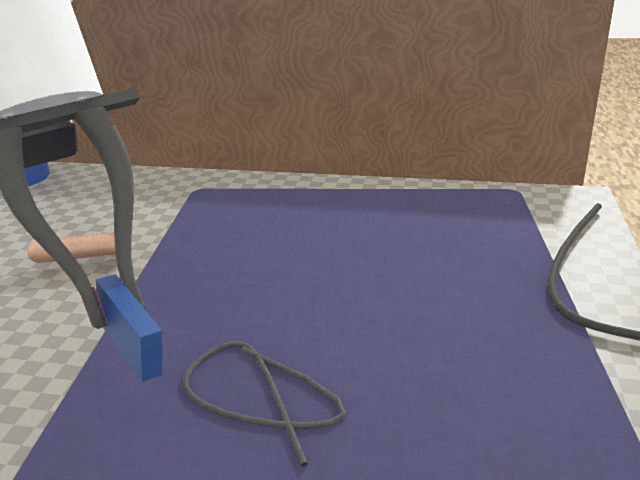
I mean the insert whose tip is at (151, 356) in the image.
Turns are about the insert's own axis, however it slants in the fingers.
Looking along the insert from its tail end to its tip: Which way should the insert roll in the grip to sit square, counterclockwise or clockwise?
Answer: clockwise
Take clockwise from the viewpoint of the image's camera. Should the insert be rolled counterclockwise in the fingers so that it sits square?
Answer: yes
